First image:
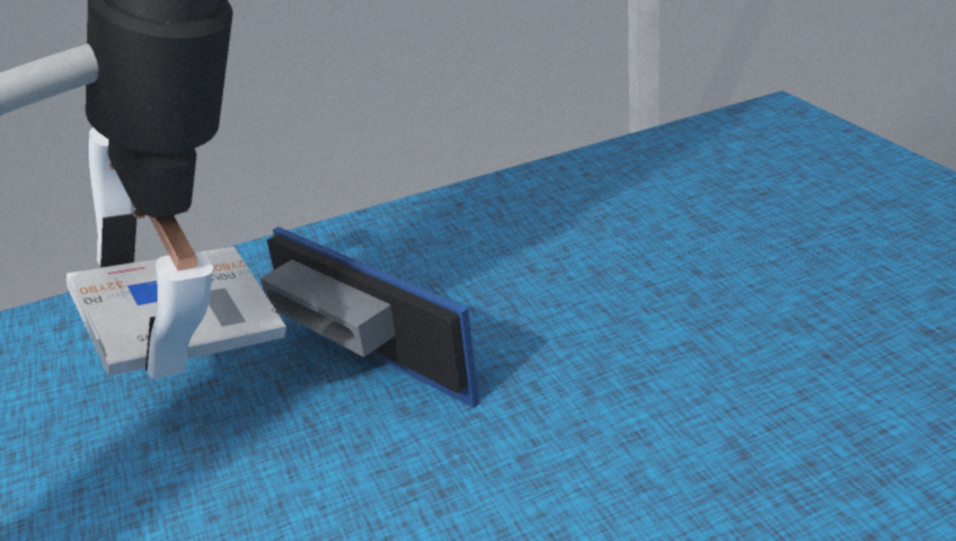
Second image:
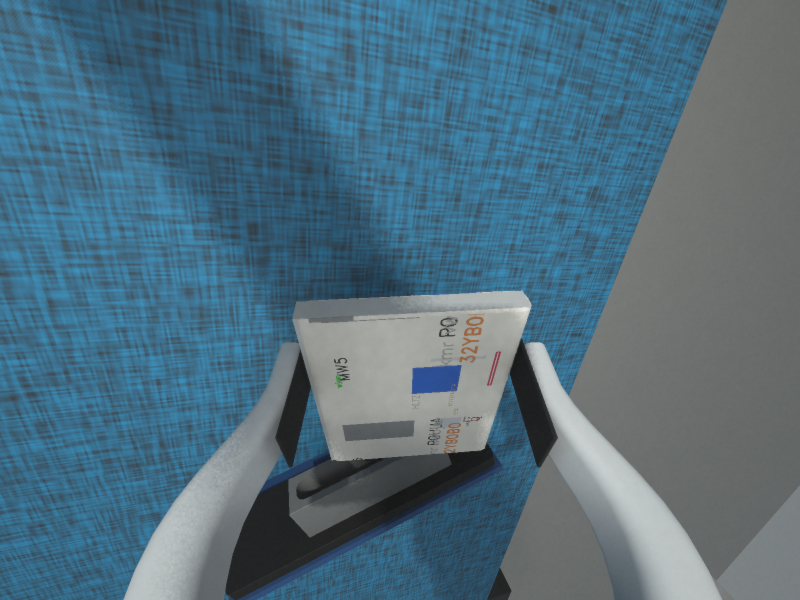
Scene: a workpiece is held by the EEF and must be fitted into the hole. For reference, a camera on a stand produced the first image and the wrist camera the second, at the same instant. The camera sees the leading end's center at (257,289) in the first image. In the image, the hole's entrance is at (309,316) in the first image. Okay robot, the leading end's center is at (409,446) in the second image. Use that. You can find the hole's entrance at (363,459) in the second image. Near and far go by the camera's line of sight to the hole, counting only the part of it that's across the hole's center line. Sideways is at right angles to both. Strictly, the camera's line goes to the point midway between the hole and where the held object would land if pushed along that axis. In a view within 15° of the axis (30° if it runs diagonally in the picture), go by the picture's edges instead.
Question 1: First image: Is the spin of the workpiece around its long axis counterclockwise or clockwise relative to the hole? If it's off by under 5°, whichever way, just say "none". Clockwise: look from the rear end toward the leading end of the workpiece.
Clockwise
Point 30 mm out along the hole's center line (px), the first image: (263,344)
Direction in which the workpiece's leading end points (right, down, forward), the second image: [0.00, 0.76, 0.65]
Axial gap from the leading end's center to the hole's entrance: 11.9 mm
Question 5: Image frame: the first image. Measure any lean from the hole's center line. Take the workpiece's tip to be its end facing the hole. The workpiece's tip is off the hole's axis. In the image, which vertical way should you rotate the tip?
Up
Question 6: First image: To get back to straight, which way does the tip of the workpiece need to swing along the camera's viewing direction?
Away from the camera
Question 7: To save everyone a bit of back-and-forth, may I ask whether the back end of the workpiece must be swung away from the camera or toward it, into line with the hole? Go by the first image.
Toward
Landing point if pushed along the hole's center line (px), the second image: (416,461)
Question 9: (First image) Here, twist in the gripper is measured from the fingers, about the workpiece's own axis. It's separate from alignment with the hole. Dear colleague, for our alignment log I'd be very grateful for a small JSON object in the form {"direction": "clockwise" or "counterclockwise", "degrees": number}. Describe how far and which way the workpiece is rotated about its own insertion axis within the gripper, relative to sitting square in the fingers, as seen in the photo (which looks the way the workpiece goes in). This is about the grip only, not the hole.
{"direction": "counterclockwise", "degrees": 4}
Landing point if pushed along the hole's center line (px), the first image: (275,279)
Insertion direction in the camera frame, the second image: [0.29, 0.81, 0.51]
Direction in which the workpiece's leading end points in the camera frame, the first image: [0.82, -0.17, 0.55]
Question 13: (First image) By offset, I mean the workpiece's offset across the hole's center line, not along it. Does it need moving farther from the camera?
No.
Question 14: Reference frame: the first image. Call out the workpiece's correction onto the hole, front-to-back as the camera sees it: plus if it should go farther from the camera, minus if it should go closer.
-10.6 mm
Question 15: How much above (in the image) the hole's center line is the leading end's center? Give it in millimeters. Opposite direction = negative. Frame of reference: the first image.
+25.6
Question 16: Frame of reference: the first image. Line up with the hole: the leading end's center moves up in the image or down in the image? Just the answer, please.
Down
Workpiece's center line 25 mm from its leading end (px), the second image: (410,416)
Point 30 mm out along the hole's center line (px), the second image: (340,421)
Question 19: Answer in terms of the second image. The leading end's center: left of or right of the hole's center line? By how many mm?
21.4 mm right
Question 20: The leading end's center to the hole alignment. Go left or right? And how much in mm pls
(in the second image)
21.4 mm left
